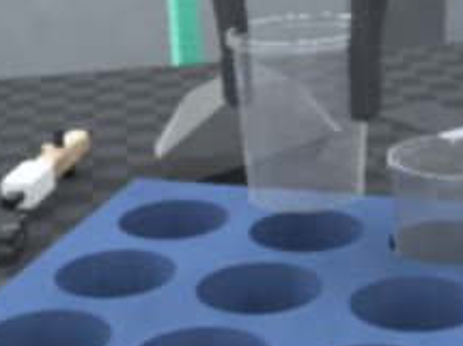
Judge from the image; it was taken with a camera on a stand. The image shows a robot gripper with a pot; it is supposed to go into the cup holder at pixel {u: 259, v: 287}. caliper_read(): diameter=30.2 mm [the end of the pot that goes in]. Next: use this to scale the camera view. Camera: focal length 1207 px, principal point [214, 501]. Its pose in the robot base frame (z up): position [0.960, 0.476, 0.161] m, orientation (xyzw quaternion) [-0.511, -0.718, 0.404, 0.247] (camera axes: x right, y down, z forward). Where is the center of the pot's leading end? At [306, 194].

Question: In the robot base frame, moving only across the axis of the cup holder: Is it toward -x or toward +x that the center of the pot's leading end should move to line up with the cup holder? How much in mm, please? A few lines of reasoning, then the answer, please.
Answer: Move to the right ≈ -13.4 mm, along [-0.32, 0.95, 0.00]
Move away from the viewer ≈ -7.5 mm, along [-0.95, -0.32, 0.00]
x: -13.4 × -0.32 + -7.5 × -0.95 = 11.4 mm
Answer: 11.4 mm +x
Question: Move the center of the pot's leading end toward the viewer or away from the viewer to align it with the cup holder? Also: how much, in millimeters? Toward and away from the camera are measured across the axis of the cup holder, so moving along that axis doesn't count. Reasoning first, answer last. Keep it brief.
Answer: Bottom at [306, 194], cup holder at [259, 287]
Gap along the axis ≈ 22.7 mm
Pushed straight in, it lands at [307, 274]
Its miss has a component of 10.9 px away from the viewer
Scale that way ≈ 1.46 px/mm
Offset = 10.9 / 1.46 = 7.5 mm
Answer: 7.5 mm toward
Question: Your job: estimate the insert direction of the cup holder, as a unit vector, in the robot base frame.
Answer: [0.00, 0.00, -1.00]
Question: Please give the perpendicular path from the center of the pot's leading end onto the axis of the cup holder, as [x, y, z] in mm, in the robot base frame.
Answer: [11.4, -10.3, 0.0]
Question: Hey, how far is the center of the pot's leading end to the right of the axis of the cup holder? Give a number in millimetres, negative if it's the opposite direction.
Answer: 13.4
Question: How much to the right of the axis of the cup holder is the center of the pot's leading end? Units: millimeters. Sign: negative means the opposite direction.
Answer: 13.4
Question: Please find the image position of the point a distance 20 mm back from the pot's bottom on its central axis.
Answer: [303, 118]
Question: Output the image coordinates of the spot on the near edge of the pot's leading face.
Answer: [307, 212]
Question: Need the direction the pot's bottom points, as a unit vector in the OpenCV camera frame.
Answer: [0.07, 0.85, 0.52]
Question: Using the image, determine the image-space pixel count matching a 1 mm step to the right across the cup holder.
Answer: 3.7
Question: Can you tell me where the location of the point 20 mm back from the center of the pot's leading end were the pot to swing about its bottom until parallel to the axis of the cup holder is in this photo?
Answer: [305, 119]
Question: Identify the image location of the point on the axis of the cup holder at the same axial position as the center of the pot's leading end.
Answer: [255, 206]
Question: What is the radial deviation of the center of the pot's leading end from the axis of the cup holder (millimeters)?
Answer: 15.3
